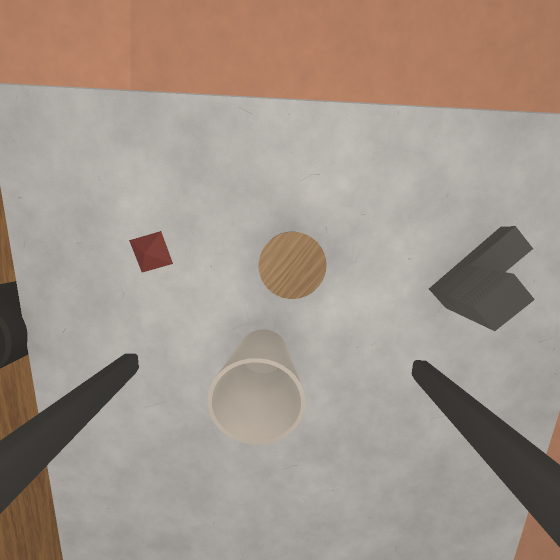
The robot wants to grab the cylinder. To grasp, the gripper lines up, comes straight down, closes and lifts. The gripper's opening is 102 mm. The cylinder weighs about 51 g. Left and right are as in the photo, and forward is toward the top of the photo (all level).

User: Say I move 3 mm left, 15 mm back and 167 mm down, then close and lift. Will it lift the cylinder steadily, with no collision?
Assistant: No.

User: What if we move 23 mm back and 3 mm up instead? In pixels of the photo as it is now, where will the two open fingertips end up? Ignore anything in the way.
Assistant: [141, 421] and [409, 427]

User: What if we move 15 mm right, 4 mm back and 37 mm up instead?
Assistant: [113, 463] and [556, 471]

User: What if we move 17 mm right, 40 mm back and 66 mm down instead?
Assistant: [225, 364] and [379, 368]

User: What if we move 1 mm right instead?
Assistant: [141, 361] and [415, 368]

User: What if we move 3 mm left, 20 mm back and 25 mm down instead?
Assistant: [165, 372] and [374, 377]

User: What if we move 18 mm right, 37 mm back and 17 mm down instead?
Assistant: [205, 414] and [423, 419]

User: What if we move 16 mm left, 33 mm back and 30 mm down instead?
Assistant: [145, 390] and [343, 394]
